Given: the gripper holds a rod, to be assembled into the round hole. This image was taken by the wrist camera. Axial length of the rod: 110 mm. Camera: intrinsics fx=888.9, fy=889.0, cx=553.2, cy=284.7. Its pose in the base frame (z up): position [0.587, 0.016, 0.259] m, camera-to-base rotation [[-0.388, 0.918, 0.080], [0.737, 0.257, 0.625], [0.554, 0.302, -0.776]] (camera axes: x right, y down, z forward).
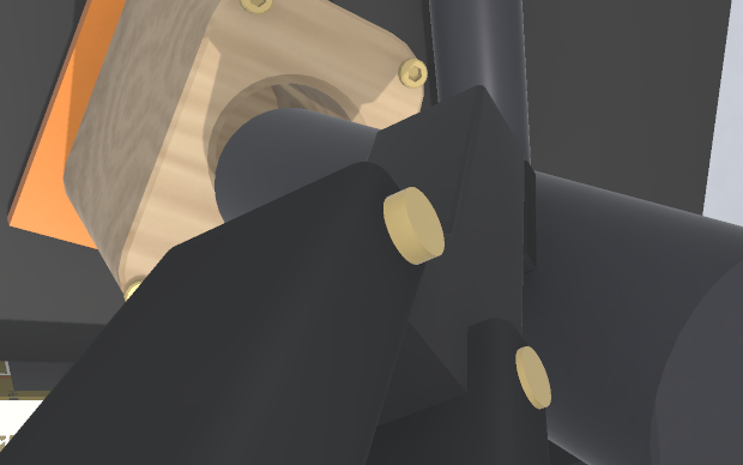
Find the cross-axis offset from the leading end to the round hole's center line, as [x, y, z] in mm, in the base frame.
[-3.8, 2.9, 0.0]

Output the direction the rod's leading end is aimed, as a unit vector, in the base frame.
[0.06, -0.04, -1.00]

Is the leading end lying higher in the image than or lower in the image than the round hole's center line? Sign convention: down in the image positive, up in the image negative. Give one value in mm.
2.1

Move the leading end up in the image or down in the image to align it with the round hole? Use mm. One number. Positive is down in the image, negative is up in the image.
-2.1

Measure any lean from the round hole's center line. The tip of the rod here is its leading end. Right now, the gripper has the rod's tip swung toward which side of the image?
Left

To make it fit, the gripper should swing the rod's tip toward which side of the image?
Right

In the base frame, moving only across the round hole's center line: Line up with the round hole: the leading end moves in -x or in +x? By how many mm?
3.8 mm -x

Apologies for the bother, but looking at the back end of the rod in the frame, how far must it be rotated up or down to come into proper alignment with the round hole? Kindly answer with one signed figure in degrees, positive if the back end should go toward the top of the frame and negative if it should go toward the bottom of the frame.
-2°
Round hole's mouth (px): (294, 158)
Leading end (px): (291, 184)
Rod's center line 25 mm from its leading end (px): (350, 210)
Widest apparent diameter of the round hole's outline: 146 px
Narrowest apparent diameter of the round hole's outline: 142 px
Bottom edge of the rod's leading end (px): (300, 256)
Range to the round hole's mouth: 18.2 cm
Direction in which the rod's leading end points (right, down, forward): [-0.61, -0.26, 0.75]
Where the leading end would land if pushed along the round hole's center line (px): (273, 172)
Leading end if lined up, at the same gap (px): (313, 170)
